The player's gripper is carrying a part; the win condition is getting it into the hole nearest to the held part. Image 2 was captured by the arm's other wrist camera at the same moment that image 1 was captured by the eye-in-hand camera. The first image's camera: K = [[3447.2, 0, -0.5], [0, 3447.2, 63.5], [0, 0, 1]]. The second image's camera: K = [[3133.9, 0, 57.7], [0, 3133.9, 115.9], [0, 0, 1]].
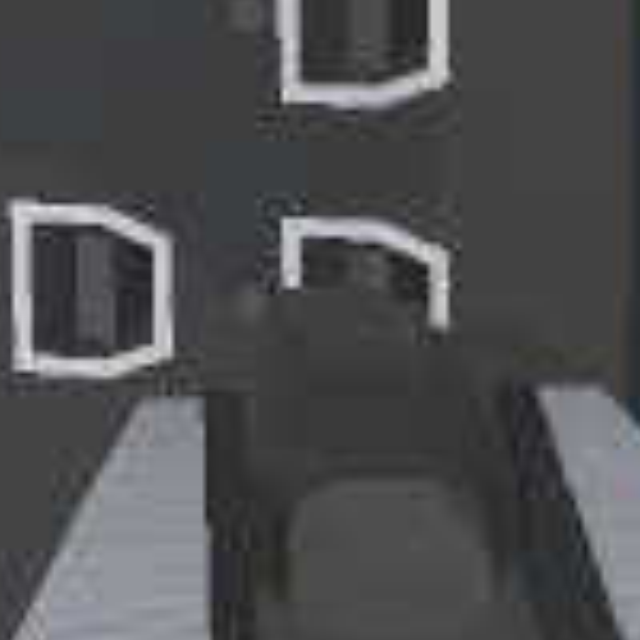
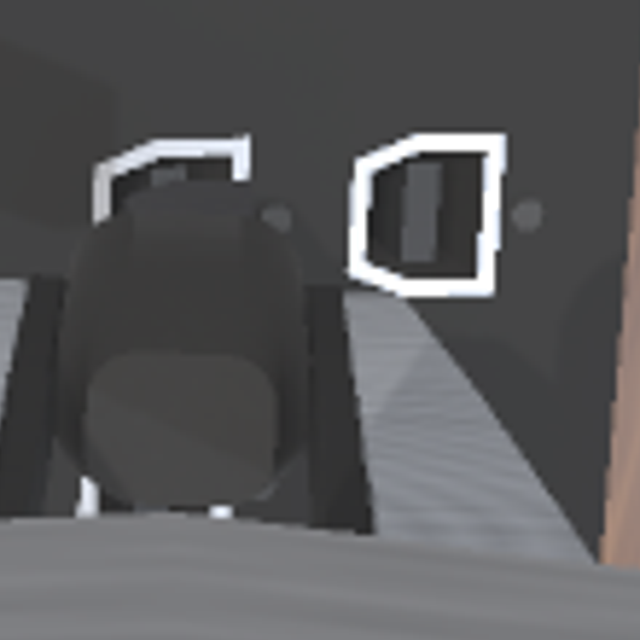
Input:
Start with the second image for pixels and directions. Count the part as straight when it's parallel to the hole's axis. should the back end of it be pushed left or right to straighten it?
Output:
right
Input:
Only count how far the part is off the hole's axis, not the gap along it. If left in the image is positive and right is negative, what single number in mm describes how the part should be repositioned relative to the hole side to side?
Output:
-0.9 mm
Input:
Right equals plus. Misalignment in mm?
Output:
-0.9 mm
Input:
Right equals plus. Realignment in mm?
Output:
0.9 mm
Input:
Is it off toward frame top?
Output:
Yes
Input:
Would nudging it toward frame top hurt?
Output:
Yes
